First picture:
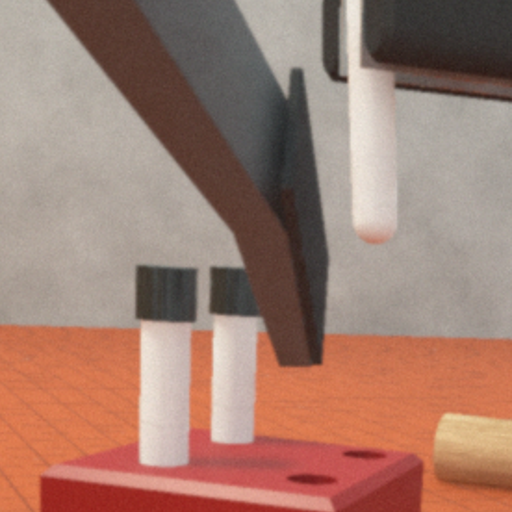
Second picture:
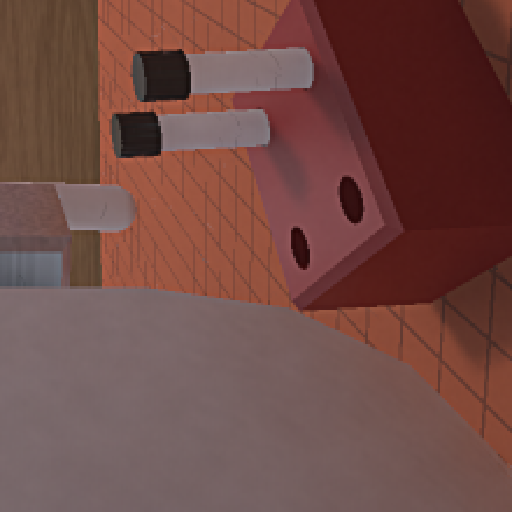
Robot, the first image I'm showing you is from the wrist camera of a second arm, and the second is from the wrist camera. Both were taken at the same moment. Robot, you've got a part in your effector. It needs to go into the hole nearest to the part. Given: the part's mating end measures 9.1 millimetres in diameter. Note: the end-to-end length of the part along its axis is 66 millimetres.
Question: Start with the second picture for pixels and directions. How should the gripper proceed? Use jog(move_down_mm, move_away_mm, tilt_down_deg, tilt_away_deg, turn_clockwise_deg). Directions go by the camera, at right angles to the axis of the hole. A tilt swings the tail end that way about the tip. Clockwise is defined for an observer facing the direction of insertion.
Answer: jog(0.7, 0.9, 5, -1, 0)
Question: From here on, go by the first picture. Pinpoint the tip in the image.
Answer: (375, 243)
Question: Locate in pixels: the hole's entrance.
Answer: (364, 454)
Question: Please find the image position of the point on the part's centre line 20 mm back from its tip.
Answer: (373, 142)
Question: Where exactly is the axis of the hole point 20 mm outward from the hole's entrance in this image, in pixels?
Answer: (369, 360)
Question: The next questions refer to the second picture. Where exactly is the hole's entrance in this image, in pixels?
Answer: (350, 199)
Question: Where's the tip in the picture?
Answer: (135, 208)
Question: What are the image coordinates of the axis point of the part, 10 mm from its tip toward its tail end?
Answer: (86, 207)
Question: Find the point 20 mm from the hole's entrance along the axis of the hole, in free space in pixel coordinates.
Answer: (252, 205)
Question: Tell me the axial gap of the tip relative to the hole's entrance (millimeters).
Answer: 43.9
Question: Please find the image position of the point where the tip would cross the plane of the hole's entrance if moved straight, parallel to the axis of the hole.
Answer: (352, 196)
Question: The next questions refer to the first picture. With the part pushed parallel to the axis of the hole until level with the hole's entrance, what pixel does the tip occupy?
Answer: (364, 453)
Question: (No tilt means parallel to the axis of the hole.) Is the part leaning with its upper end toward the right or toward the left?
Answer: Its upper end is leaning toward the left.
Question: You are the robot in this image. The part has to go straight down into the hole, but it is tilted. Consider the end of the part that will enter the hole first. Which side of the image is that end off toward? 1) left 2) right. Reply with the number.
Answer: 2
